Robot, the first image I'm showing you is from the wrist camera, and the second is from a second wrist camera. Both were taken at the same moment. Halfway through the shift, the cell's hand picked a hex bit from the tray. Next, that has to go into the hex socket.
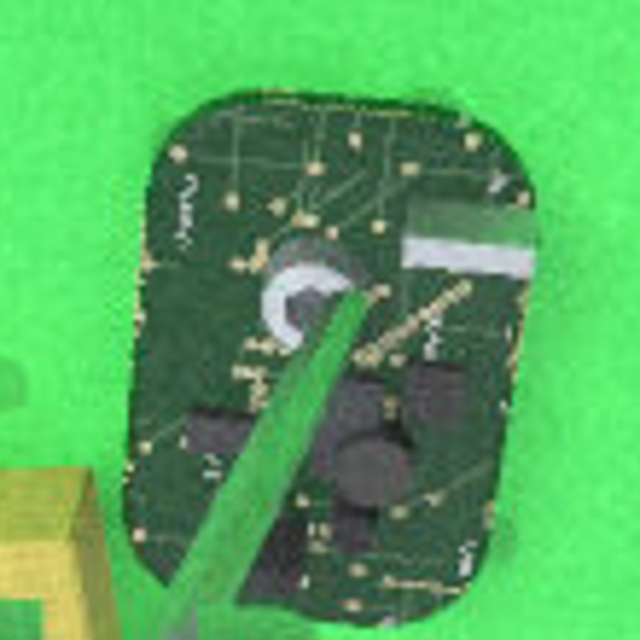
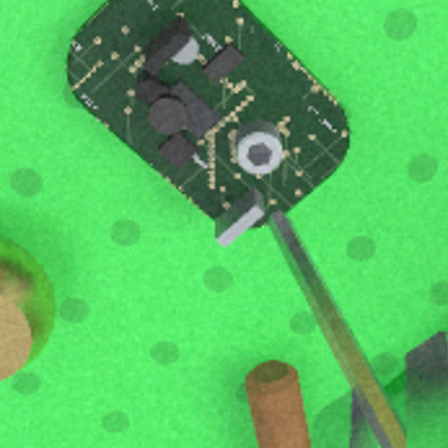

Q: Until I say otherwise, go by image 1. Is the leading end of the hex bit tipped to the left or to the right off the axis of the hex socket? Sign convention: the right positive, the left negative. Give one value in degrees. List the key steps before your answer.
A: Leading end at (347, 308)
30 mm back along its center line: (259, 481)
If it were straight, that would be at (322, 518)
The difference has a component of 67.5 px to the left
At about 15.1 px/mm, that's 67.5 / 15.1 = 4.5 mm
Its back end leans asin(4.5 / 30) = 9° that way, so its leading end points to the right
Answer: 9
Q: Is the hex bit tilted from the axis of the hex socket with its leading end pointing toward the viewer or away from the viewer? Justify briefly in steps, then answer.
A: If it were straight, the hex bit would be seen about 28° from end-on
It's seen about 25° from end-on
Its back end leans 28 - 25 = 3° toward the viewer, so its leading end points away from the viewer
Answer: Away
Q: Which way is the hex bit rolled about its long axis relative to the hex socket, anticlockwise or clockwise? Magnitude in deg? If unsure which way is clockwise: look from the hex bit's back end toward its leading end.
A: Can't tell exactly from this view: somewhere between 25° clockwise and 4° anticlockwise. A closer look or another angle would help.
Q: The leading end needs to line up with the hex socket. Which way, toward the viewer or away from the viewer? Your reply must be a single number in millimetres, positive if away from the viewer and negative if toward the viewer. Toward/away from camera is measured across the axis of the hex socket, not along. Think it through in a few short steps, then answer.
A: Image 1: leading end at (347, 308), hex socket at (310, 311)
Image 2: leading end at (278, 220), hex socket at (259, 154)
Let g be the gap along the axis, d the offset away from image 1's camera, and s the offset to the right in image 1
s ≈ 2.8 mm
In image 1 it looks -0.6 mm out along the axis: 0.47 g + 0.88 d - 0.01 s = -0.6
In image 2 it looks 11.4 mm out along the axis: 0.43 g - 0.73 d + 0.53 s = 11.4
Solving: g = 11.5 mm, d = -6.8 mm
Answer: 6.8
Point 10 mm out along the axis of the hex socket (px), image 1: (302, 371)
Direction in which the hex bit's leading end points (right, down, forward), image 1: [0.30, -0.43, 0.85]
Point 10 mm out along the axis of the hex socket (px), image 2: (262, 180)
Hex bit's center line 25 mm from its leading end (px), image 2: (315, 289)
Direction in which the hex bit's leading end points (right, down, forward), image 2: [-0.27, -0.48, 0.83]
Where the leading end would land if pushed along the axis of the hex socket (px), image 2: (273, 189)
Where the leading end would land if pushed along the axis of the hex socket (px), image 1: (355, 241)
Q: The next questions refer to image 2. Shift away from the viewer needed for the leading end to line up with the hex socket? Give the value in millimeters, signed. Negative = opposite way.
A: -7.1
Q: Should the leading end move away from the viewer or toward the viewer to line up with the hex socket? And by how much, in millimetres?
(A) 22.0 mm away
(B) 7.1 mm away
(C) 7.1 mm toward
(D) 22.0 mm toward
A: C
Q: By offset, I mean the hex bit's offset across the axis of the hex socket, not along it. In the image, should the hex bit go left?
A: Yes
